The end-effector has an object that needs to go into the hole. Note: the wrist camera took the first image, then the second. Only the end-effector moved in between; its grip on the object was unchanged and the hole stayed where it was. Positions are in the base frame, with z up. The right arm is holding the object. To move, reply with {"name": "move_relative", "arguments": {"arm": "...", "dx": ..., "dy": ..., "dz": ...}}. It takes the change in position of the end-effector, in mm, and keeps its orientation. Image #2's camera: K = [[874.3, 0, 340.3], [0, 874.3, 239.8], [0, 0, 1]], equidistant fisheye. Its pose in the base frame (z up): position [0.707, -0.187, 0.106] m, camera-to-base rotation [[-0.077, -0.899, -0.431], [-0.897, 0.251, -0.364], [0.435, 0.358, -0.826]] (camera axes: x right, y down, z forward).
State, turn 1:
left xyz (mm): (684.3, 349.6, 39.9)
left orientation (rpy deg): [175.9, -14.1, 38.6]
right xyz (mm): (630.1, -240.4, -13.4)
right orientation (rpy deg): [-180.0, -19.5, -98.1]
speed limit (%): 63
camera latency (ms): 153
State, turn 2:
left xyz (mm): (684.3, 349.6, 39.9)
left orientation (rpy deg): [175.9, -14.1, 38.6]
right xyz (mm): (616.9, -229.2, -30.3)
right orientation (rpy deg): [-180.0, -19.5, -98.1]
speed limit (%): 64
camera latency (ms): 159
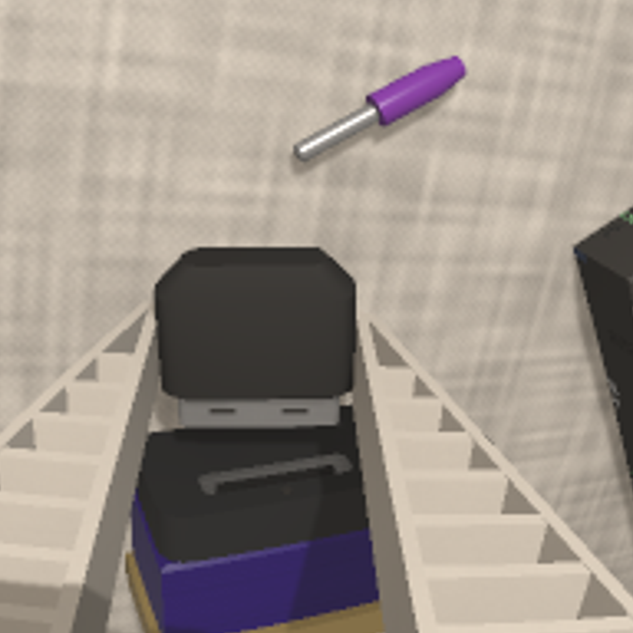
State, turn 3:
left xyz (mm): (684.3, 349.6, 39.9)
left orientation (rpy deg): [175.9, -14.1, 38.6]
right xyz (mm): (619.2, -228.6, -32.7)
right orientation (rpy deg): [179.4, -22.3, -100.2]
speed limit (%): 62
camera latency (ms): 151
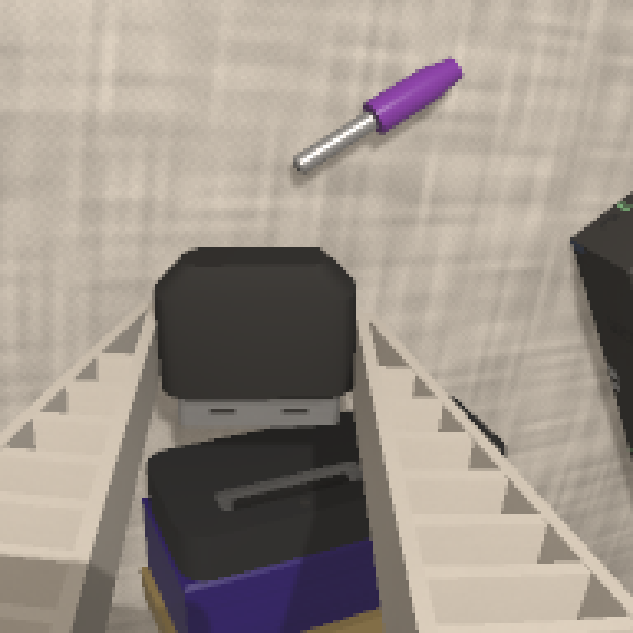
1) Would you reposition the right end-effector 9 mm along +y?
{"name": "move_relative", "arguments": {"arm": "right", "dx": 0.0, "dy": 9.0, "dz": 0.0}}
